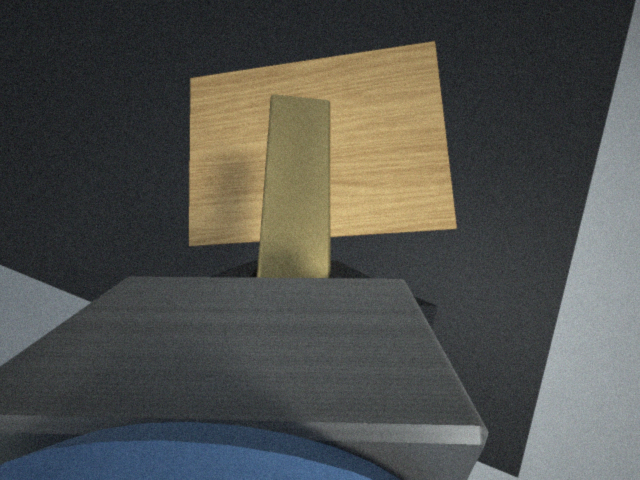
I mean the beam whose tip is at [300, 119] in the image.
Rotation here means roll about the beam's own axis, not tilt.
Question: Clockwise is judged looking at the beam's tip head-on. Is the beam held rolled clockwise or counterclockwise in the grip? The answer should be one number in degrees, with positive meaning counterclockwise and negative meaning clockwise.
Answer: 7.8
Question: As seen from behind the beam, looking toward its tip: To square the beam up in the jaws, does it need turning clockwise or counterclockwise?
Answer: Counterclockwise
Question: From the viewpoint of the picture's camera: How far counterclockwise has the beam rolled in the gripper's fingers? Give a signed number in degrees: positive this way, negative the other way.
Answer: -7.8
